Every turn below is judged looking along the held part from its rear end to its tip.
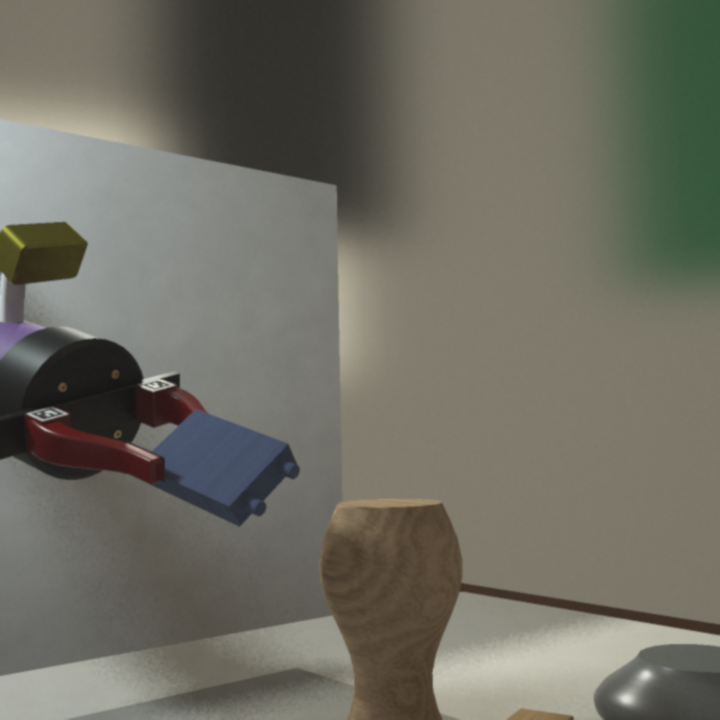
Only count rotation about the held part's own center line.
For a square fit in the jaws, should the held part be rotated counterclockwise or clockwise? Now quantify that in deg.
counterclockwise, 28°
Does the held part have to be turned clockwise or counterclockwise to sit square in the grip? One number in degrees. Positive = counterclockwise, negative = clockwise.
28
